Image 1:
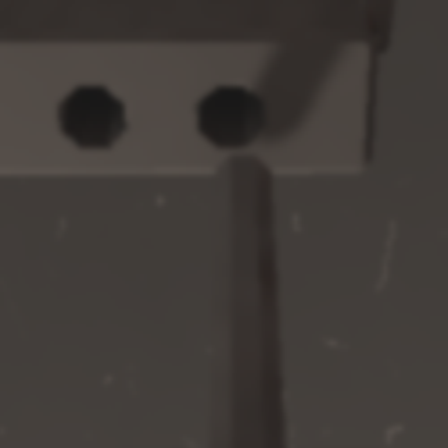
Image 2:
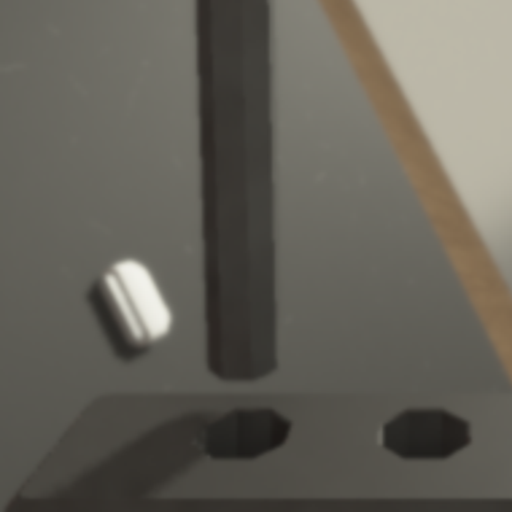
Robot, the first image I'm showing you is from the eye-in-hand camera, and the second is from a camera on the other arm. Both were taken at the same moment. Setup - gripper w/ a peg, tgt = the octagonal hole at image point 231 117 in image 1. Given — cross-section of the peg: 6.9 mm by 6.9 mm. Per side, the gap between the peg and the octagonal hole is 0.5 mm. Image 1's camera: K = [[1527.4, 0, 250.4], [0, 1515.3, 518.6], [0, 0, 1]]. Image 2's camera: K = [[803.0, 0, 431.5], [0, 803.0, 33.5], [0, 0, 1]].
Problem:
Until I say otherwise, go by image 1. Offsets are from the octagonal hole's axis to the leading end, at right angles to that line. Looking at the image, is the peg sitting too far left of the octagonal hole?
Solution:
No
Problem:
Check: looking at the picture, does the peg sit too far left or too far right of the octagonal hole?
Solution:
Too far right
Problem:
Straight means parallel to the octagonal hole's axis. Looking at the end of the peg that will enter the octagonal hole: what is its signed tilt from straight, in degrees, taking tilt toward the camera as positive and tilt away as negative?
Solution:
-3°
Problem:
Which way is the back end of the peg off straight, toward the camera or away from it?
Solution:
Toward the camera, by 3°.
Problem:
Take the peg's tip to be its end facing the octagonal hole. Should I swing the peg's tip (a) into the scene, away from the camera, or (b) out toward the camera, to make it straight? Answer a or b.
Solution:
b
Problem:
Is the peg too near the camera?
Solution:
No
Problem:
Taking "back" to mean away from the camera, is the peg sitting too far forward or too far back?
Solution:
too far back
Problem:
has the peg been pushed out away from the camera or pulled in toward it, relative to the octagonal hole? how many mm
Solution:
pushed out away from the camera, 7 mm
